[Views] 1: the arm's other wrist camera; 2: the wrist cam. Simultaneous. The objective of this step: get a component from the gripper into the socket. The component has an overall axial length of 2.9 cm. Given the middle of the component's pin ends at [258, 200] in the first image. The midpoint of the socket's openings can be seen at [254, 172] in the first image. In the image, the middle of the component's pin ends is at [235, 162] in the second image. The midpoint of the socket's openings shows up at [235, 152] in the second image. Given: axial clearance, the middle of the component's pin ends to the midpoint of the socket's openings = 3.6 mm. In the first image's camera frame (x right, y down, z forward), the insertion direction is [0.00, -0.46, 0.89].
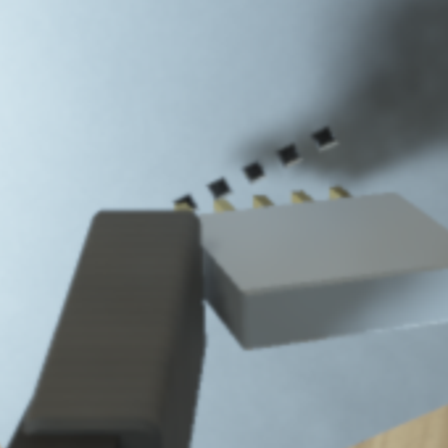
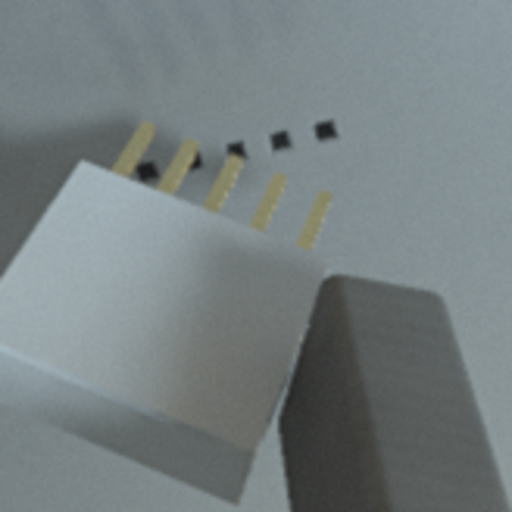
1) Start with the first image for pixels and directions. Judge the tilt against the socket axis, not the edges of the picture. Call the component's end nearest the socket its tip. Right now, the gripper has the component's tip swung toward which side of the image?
Left

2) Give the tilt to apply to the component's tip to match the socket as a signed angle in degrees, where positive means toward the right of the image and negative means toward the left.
+17°

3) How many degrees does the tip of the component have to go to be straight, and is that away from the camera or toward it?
11°, toward the camera

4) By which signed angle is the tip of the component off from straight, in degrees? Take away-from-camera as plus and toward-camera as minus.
+11°

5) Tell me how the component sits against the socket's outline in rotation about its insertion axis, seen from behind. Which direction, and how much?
Clockwise, 27 degrees

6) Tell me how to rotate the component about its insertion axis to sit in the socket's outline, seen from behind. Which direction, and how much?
Counterclockwise, 27 degrees

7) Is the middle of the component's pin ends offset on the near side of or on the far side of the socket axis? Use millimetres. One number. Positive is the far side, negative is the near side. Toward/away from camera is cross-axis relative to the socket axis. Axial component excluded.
1.1

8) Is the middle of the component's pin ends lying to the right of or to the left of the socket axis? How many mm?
Right, 0.7 mm

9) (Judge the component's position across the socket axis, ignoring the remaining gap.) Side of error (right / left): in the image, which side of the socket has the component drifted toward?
Right

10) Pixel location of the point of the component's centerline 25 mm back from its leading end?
[351, 288]

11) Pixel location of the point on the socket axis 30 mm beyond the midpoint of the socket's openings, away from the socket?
[234, 335]

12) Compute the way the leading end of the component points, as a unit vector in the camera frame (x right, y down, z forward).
[-0.32, -0.31, 0.90]

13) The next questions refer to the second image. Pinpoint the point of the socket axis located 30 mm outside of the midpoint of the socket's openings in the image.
[269, 403]

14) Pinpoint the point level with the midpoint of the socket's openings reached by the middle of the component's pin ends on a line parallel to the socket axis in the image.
[232, 138]

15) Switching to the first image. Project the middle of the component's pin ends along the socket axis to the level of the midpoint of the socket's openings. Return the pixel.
[260, 184]

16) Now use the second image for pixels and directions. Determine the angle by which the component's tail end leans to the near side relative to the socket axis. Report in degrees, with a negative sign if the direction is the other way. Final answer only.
-1

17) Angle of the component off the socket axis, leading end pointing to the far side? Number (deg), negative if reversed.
-1

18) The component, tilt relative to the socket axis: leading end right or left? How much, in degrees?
Right, 20 deg

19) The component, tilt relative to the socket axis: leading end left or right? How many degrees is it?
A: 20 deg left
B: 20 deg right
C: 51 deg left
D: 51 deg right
B
